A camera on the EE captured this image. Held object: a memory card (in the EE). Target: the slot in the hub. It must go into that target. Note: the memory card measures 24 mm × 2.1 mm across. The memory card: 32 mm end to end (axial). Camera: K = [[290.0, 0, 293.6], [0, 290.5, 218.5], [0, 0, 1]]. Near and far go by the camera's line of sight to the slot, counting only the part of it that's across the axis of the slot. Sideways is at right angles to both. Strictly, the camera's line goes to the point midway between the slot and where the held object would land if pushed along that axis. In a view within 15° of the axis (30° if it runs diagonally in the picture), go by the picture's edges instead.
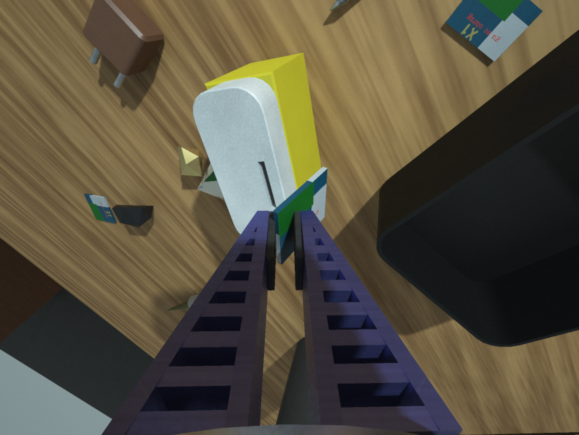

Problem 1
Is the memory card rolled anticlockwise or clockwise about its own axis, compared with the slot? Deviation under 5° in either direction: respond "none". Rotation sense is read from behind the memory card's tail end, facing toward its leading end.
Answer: clockwise

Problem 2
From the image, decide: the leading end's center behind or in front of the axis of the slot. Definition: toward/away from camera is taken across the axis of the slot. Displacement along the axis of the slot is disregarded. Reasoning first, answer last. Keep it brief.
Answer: Leading end at (323, 193), slot at (267, 186)
Gap along the axis ≈ 10.8 mm
Pushed straight in, it lands at (328, 180)
Its miss has a component of 32.8 px toward the viewer
Scale that way ≈ 1.87 px/mm
Offset = 32.8 / 1.87 = 17.5 mm
Answer: in front

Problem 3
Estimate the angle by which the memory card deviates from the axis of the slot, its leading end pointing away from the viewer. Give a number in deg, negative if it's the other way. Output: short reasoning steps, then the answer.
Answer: If it were straight, the memory card would be seen about 33° from end-on
It's seen about 43° from end-on
Its tail end leans 43 - 33 = 10° away from the viewer, so its leading end points toward the viewer
Answer: -10

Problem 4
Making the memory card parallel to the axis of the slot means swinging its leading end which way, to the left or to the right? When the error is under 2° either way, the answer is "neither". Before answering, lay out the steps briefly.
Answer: Leading end at (323, 193)
30 mm back along its center line: (281, 236)
If it were straight, that would be at (307, 240)
The difference has a component of 24.5 px to the left
At about 3.0 px/mm, that's 24.5 / 3.0 = 8.2 mm
Its tail end leans asin(8.2 / 30) = 16° that way, so its leading end points to the right
Answer: left

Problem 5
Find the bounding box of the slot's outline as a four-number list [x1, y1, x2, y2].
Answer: [257, 161, 276, 208]

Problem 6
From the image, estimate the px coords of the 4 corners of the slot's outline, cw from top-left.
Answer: (257, 161), (264, 161), (276, 208), (270, 208)

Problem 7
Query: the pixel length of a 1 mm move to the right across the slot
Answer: 2.1

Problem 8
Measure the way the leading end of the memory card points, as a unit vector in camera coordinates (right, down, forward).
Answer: [0.55, -0.55, 0.63]
